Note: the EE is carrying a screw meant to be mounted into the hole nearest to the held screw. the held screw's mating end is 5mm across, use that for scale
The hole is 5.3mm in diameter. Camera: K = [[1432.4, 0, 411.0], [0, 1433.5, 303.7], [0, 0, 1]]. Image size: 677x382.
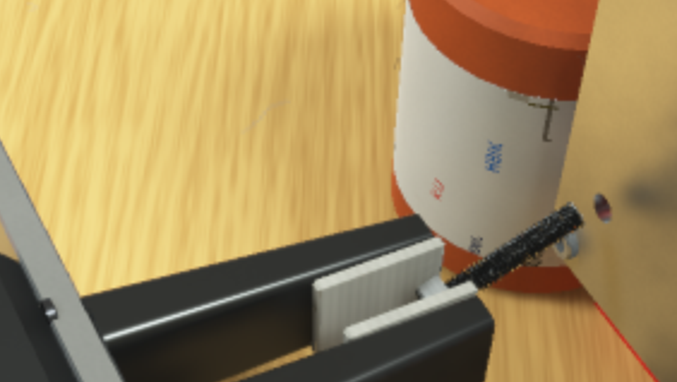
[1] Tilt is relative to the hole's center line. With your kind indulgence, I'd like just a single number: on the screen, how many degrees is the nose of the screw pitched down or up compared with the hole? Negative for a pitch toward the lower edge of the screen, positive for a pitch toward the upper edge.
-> +12.1°

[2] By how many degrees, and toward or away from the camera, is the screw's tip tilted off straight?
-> 15.4 degrees, toward the camera.

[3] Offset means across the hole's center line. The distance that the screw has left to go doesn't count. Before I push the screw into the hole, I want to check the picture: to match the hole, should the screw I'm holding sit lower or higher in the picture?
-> lower
